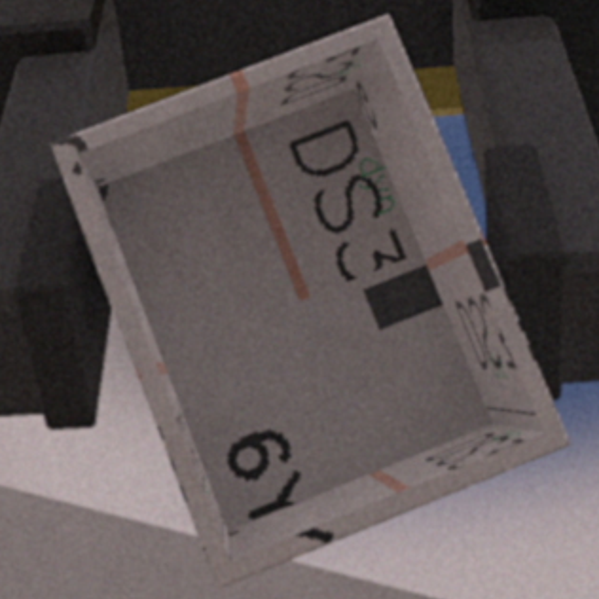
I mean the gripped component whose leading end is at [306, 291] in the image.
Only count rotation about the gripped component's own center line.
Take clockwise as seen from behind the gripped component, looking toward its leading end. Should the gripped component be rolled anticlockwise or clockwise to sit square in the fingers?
anticlockwise
